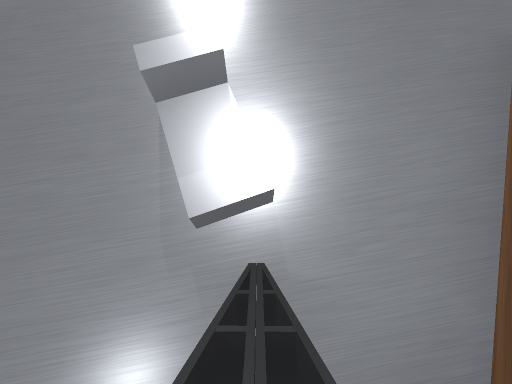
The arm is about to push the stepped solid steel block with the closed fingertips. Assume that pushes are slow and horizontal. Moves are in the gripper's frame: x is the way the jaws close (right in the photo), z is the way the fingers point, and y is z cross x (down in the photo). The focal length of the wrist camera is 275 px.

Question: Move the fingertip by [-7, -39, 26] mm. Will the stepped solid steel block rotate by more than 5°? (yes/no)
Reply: yes

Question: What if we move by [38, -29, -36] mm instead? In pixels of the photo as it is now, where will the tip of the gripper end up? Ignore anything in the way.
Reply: [383, 236]
